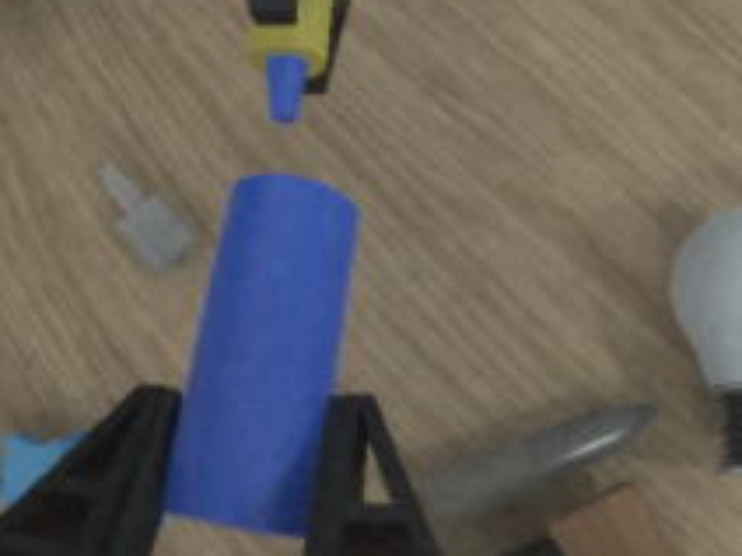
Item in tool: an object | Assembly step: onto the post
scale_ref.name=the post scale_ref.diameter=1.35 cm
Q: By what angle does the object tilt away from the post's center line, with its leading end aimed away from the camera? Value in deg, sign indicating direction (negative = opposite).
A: +11
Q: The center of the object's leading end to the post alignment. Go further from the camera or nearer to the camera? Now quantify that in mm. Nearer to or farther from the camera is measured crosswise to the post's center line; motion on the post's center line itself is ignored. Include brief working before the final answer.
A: Leading end at (295, 204), post at (283, 119)
Gap along the axis ≈ 16.1 mm
Pushed straight on, it lands at (299, 90)
Its miss has a component of 29.9 px nearer to the camera
Scale that way ≈ 2.48 px/mm
Offset = 29.9 / 2.48 = 12.1 mm
=> 12.1 mm further
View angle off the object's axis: 65°
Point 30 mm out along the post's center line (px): (277, 319)
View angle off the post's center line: 70°
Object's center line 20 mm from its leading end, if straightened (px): (293, 358)
